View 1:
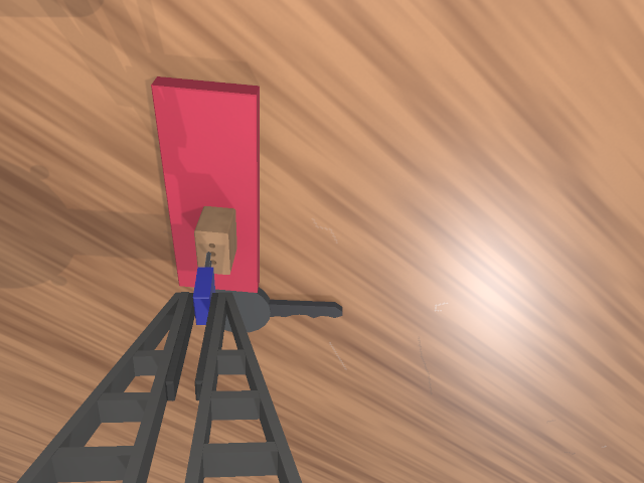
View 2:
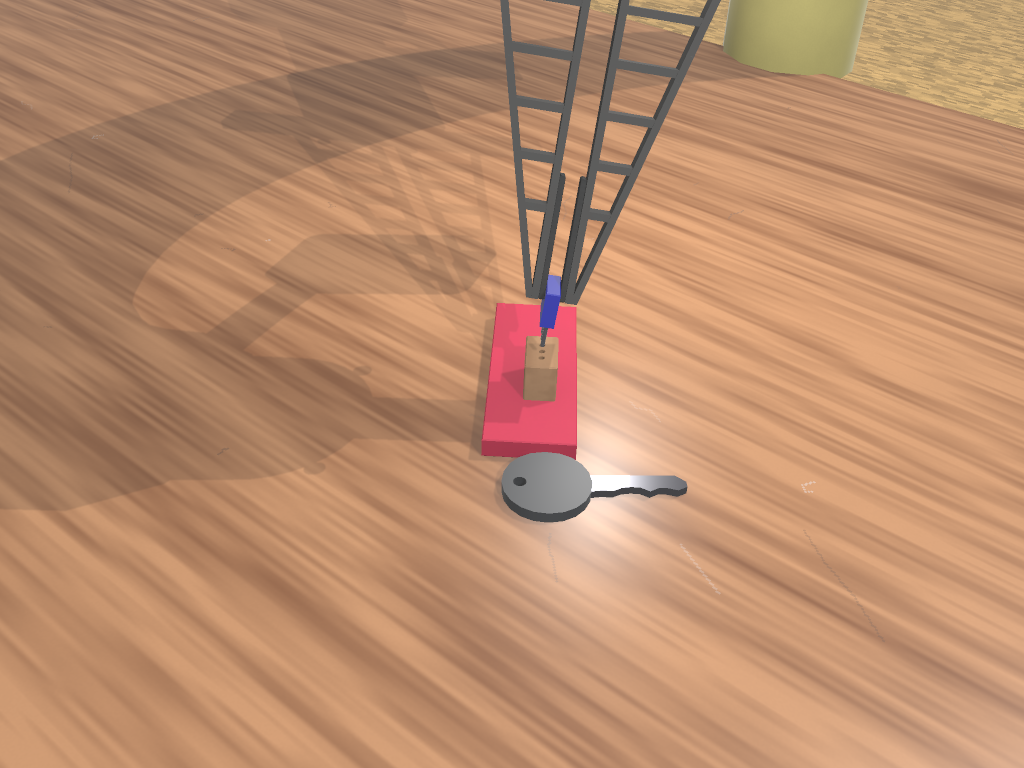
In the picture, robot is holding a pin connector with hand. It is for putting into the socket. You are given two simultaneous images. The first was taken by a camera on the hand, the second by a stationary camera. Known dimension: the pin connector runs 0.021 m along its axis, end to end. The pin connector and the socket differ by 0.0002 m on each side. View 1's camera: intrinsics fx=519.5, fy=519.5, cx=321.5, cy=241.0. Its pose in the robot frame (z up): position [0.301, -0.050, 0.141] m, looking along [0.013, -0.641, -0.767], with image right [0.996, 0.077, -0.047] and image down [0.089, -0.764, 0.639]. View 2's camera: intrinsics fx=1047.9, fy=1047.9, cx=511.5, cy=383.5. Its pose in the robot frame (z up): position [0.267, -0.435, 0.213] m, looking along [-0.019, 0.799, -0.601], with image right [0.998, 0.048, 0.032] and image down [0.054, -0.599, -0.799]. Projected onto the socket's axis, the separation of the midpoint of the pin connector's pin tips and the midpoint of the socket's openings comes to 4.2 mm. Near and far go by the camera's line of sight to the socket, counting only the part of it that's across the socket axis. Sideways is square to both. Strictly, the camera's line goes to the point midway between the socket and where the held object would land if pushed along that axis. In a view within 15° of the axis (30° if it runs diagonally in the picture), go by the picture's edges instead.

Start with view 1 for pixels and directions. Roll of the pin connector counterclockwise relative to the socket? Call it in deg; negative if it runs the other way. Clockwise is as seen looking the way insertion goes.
0

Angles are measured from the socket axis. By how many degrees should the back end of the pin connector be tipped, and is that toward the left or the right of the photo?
7°, toward the left.

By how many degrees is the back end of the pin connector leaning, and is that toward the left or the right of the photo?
7°, toward the right.
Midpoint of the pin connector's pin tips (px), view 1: (209, 261)
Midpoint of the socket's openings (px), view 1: (212, 254)
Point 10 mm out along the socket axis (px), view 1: (205, 276)
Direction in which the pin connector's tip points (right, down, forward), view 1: [-0.07, -0.65, 0.76]
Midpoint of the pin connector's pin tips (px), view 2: (542, 339)
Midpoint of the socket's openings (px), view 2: (541, 351)
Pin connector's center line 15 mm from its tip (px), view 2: (550, 300)
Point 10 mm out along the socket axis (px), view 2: (543, 325)
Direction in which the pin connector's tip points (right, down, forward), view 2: [-0.15, 0.78, 0.60]
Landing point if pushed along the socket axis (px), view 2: (541, 350)
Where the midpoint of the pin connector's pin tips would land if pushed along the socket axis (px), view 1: (212, 252)
